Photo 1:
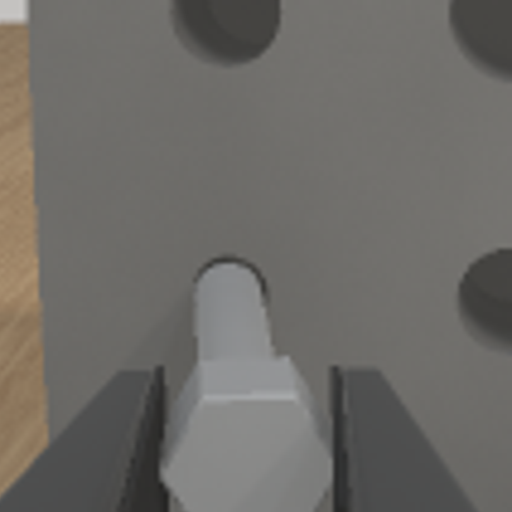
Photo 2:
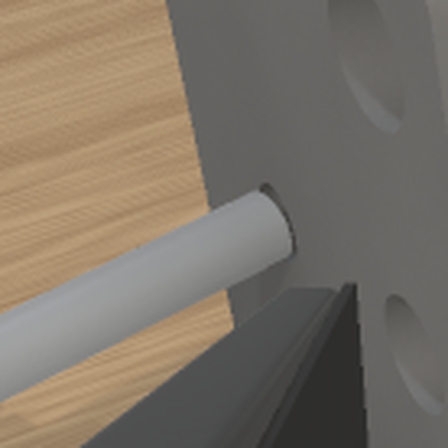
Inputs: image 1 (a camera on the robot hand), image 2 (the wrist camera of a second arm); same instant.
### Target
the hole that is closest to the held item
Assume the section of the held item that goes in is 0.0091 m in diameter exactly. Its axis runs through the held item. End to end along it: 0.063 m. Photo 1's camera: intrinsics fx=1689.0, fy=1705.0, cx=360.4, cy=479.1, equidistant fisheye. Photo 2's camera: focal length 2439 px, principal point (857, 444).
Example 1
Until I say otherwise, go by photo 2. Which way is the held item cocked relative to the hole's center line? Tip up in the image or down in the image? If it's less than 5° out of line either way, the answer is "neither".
Up
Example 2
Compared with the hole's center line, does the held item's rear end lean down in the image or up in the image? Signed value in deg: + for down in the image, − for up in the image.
7.1
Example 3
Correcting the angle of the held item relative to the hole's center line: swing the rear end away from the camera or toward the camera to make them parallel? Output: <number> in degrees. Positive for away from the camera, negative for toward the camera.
9.5
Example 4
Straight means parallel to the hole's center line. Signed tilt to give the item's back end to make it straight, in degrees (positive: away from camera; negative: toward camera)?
+9.5°
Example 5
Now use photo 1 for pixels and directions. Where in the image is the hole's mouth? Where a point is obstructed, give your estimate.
(230, 294)
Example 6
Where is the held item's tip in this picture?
(227, 295)
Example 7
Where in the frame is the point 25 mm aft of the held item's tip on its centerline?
(235, 354)
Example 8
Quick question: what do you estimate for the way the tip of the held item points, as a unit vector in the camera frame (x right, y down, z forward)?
[-0.11, -0.38, 0.92]
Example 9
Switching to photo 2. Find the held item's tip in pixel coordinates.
(269, 224)
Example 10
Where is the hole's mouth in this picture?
(278, 222)
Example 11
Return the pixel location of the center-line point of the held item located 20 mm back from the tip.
(134, 291)
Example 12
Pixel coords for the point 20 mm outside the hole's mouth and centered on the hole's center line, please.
(126, 273)
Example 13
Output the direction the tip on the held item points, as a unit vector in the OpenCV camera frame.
[0.69, -0.46, 0.57]
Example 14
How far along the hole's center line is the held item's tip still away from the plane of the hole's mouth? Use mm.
1.1 mm
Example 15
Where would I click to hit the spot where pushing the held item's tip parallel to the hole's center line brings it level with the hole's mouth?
(277, 221)
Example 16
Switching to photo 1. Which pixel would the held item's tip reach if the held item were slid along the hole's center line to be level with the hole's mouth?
(229, 293)
